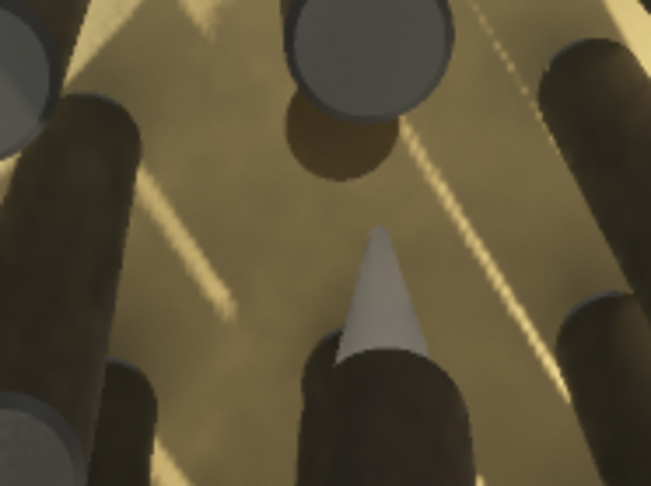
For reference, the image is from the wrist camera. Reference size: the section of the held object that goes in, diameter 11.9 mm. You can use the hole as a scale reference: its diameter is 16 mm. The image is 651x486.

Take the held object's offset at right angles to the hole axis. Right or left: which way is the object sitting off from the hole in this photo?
right

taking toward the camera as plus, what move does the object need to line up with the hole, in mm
+0.8 mm

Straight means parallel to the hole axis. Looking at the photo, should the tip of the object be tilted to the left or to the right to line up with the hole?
To the left.

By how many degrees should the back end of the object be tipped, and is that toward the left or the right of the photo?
4°, toward the right.
